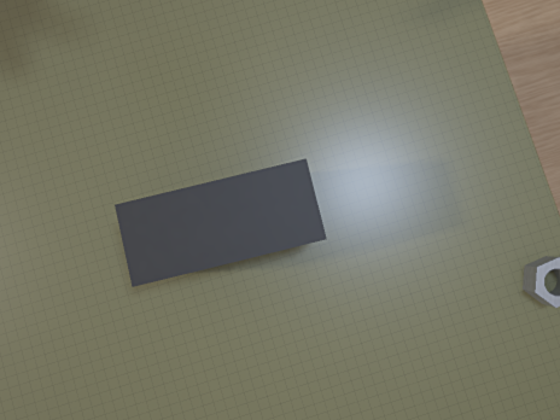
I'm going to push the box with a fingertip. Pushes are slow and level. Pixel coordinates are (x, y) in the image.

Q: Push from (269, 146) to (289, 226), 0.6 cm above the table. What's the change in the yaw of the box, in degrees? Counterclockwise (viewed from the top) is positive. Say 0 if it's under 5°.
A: -30
